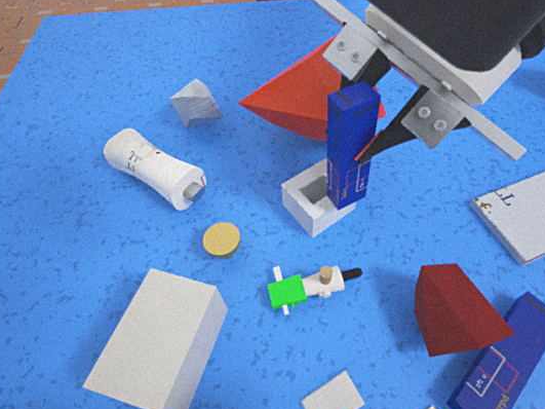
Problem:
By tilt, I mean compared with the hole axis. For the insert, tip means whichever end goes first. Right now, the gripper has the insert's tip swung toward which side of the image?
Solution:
Right
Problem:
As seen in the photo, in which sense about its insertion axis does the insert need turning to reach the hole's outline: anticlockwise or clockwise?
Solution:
anticlockwise
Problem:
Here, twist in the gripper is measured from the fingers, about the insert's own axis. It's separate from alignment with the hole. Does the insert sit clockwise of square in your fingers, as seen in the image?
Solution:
Yes
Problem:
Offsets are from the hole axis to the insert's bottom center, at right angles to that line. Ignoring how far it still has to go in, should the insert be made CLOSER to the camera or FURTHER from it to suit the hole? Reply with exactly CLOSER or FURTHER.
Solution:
FURTHER
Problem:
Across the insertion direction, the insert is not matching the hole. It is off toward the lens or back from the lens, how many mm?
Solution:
Toward the lens, 6.8 mm.
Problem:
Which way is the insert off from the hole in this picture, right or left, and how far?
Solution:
Right, 16.3 mm
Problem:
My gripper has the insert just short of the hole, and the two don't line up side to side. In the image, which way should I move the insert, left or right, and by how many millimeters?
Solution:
Left, 16.3 mm
